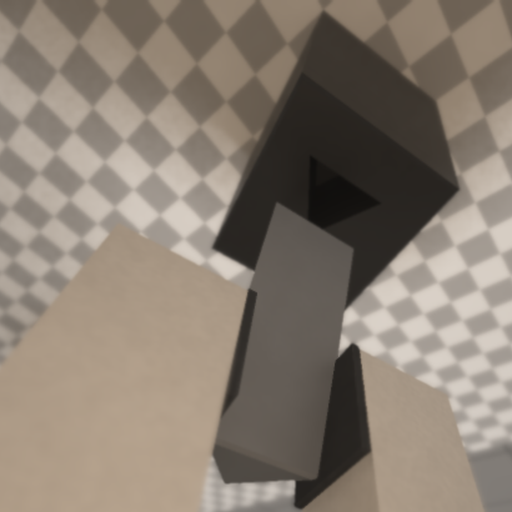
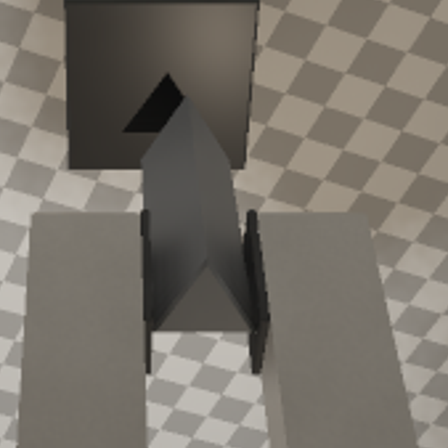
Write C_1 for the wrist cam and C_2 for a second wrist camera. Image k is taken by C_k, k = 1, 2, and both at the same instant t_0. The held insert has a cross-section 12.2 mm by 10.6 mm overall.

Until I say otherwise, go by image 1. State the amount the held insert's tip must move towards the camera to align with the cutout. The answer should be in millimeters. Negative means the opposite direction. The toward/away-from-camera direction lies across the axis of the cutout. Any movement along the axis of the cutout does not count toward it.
1.9

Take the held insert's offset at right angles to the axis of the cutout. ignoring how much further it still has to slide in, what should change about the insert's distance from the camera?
make it closer

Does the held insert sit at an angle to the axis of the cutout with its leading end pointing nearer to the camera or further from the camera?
Nearer

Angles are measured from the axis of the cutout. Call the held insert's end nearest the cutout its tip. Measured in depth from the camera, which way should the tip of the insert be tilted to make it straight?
Away from the camera

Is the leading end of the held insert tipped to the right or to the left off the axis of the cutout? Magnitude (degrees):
Right, 3 deg

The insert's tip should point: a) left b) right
a
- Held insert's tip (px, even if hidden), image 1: (303, 241)
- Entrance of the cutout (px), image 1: (332, 200)
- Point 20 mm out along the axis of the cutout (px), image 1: (323, 282)
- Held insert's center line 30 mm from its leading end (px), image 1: (257, 430)
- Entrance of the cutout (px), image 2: (165, 112)
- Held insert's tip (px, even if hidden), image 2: (185, 136)
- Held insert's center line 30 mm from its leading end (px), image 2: (202, 284)
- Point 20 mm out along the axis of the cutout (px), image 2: (173, 209)
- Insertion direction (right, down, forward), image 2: [0.00, -0.52, 0.85]
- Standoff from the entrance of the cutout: 9.1 mm
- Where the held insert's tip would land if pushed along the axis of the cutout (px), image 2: (181, 95)
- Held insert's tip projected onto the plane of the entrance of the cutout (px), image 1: (309, 208)
